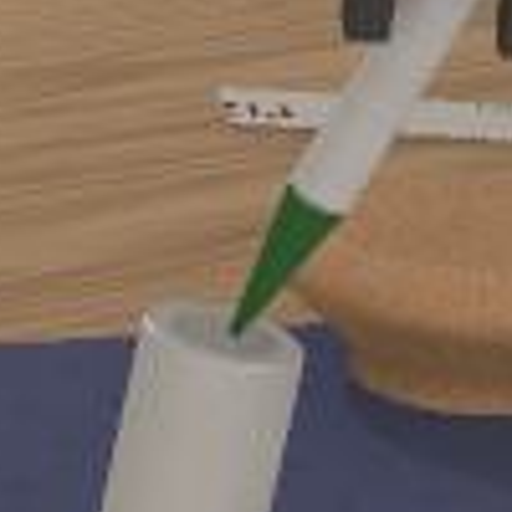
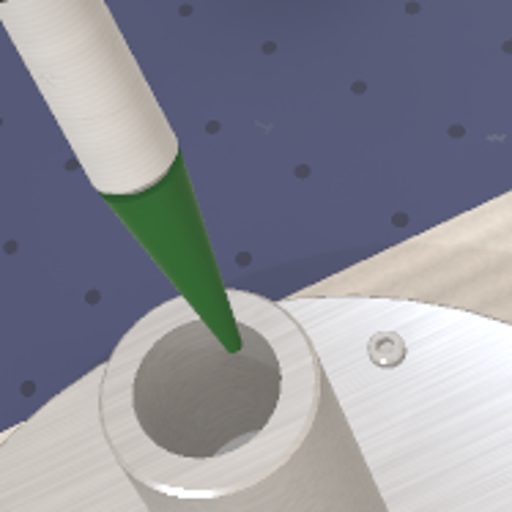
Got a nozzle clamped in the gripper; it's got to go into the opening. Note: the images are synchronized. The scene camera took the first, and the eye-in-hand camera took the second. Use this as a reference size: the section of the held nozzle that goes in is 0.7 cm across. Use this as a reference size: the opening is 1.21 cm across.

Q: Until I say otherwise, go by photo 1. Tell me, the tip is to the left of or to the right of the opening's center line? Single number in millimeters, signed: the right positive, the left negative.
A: 0.9
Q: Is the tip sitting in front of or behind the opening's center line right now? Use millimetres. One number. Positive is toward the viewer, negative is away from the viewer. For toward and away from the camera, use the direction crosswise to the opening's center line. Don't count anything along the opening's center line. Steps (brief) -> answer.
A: Photo 1: tip at (233, 333), opening at (224, 333)
Photo 2: tip at (234, 346), opening at (205, 385)
Let g be the gap along the axis, d the offset away from photo 1's camera, and s the offset to the right in photo 1
s ≈ 0.9 mm
In photo 1 it looks 0.2 mm out along the axis: 0.94 g + 0.34 d = 0.2
In photo 2 it looks 3.5 mm across the axis (right is positive): -1.0 d + 0.03 s = 3.5
Solving: g = 1.5 mm, d = -3.5 mm
Final answer: 3.5
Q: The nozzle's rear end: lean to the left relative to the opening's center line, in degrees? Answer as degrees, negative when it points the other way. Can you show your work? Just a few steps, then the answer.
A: Tip at (233, 333)
30 mm back along its center line: (369, 113)
If it were straight, that would be at (290, 84)
The difference has a component of 83.5 px to the right
At about 9.43 px/mm, that's 83.5 / 9.43 = 8.9 mm
Its rear end leans asin(8.9 / 30) = 17° that way, so its tip points to the left
Final answer: -17
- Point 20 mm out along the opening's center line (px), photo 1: (261, 169)
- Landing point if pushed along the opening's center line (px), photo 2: (239, 356)
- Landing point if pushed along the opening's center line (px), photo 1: (230, 345)
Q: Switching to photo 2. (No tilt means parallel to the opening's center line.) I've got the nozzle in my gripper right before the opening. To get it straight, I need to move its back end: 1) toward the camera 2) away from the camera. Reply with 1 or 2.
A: 1
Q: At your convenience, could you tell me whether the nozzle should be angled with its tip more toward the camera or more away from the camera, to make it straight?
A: Away
